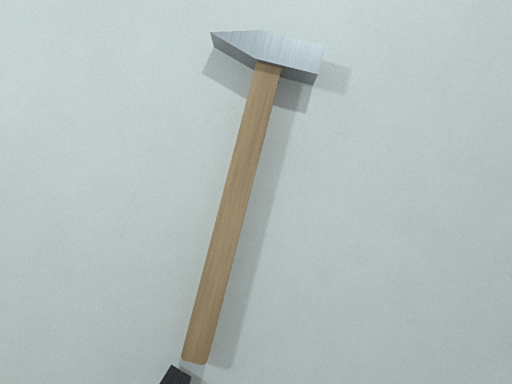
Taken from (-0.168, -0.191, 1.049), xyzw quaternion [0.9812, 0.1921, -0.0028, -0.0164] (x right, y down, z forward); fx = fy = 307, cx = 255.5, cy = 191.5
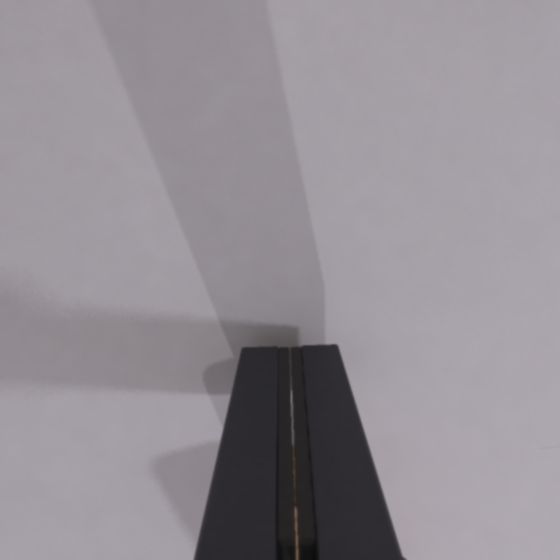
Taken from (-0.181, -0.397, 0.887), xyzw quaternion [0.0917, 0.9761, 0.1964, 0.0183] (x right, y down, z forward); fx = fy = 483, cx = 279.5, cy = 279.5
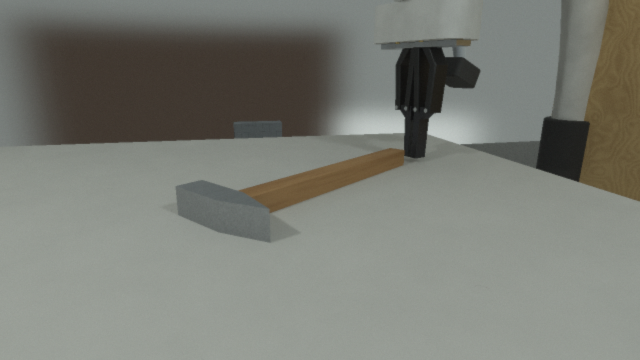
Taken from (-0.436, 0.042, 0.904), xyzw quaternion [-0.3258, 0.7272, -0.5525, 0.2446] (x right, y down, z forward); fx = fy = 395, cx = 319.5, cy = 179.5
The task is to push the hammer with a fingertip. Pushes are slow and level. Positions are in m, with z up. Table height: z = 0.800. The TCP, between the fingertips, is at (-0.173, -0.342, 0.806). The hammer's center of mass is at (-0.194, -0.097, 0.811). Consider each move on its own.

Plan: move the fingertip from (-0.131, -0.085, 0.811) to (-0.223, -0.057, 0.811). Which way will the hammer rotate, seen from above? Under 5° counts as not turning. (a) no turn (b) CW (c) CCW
c

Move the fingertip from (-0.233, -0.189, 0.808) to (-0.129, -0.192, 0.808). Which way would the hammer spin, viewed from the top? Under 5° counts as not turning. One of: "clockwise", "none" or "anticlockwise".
anticlockwise

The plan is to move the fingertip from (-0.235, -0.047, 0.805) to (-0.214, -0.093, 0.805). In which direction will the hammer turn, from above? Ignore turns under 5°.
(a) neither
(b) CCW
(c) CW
b

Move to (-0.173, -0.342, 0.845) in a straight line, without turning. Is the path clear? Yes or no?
Yes

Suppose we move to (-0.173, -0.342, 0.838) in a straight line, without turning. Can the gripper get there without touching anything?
Yes

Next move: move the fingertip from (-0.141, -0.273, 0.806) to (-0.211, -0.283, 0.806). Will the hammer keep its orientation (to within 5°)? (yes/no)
no

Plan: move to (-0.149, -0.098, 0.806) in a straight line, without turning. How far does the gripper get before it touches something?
About 0.013 m

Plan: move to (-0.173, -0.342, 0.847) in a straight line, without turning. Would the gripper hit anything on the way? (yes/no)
no

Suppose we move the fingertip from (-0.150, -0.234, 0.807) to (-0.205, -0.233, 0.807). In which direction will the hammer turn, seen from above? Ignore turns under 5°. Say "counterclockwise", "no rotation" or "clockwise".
clockwise

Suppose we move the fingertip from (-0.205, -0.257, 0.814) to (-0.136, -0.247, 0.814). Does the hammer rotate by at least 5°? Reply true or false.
true
